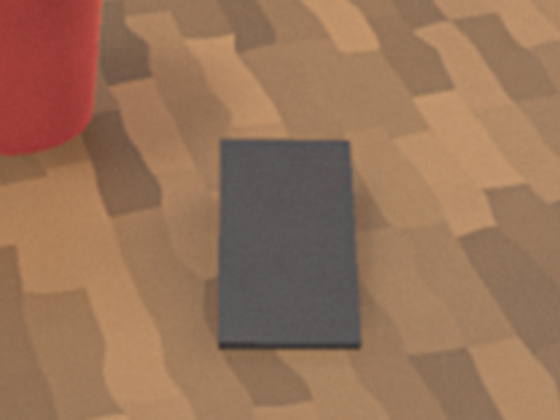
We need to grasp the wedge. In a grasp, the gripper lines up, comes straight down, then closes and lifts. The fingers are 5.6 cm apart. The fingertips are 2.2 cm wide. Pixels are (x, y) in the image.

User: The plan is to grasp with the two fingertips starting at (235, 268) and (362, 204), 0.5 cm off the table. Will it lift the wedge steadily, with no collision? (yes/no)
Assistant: no
